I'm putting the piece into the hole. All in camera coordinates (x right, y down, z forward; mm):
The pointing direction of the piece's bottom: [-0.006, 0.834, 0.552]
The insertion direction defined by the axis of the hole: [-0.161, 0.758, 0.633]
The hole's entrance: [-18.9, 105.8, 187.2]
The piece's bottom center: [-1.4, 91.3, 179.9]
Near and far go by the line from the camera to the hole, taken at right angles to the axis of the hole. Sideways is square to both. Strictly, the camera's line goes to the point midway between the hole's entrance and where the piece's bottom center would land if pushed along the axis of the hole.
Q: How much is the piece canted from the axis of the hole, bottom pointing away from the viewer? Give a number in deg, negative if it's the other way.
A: -4

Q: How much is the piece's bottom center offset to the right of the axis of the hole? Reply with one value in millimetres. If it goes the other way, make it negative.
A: 13.3

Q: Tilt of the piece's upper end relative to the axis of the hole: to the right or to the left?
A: Left

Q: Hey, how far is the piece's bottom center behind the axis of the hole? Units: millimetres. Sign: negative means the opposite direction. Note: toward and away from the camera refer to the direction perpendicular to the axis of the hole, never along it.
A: 7.4
